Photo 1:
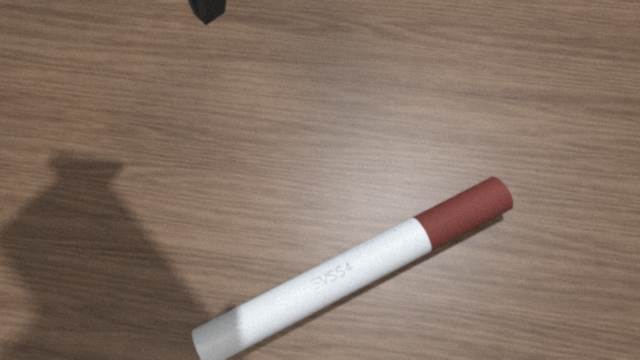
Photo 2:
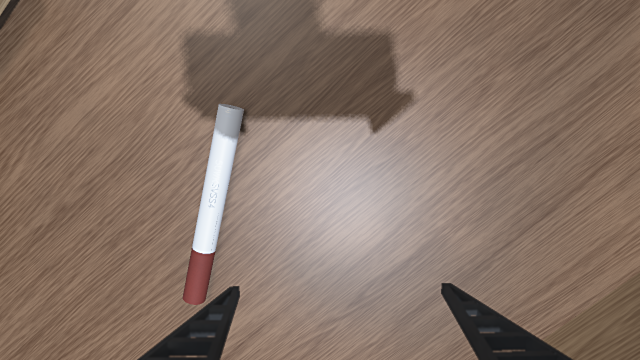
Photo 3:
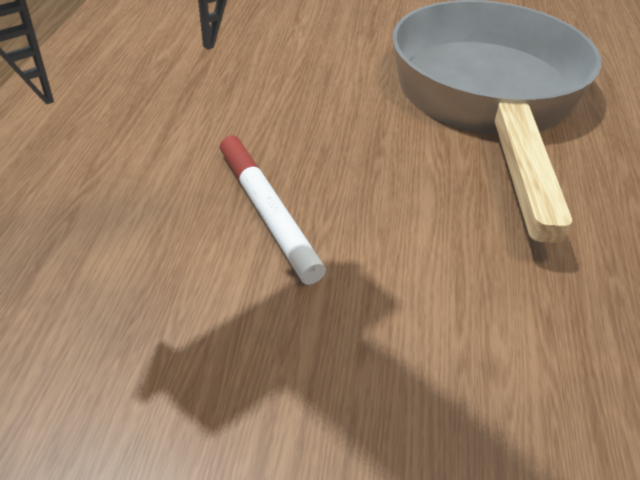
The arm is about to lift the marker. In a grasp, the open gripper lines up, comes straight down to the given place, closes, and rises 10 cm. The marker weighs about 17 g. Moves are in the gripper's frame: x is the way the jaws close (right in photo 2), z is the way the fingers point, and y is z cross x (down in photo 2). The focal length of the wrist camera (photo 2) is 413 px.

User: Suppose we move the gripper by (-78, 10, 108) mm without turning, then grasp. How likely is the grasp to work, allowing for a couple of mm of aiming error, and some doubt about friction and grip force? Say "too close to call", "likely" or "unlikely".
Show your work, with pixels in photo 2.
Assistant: Open fingertips: (145, 220) and (267, 218)
Their height above the table: 26 mm
Way in: clear.
Between the pads: nothing. They close 10 mm short of it.
Answer: unlikely
